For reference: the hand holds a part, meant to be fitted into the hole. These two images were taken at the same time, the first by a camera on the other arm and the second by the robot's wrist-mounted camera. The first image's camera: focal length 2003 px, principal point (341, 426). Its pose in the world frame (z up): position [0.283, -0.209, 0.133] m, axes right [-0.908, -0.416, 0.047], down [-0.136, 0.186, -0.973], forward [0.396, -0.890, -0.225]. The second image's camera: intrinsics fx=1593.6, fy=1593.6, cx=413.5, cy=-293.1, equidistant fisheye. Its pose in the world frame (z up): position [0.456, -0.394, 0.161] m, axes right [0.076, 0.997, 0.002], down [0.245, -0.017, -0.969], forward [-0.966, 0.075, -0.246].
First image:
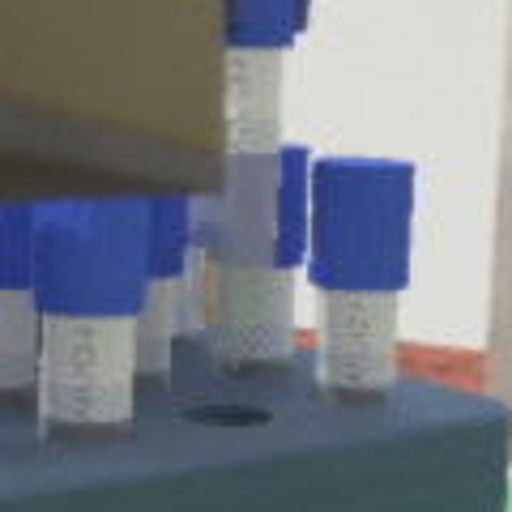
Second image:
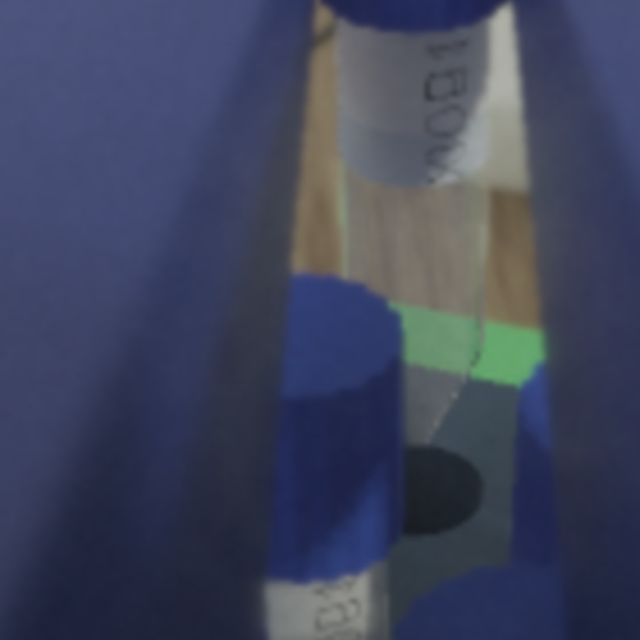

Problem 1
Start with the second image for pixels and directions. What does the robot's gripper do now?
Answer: It's lined up and straight, so guide it straight in.
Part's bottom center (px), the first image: (228, 369)
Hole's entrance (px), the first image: (226, 415)
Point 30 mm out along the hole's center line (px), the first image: (236, 120)
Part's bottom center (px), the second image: (414, 435)
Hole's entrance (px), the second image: (414, 489)
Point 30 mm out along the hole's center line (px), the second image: (415, 104)
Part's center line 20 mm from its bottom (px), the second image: (414, 180)
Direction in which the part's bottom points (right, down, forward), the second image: [0.00, 0.97, 0.25]
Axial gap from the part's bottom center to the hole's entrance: 4.9 mm
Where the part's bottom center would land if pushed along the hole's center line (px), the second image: (413, 489)
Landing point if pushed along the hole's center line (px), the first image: (226, 415)
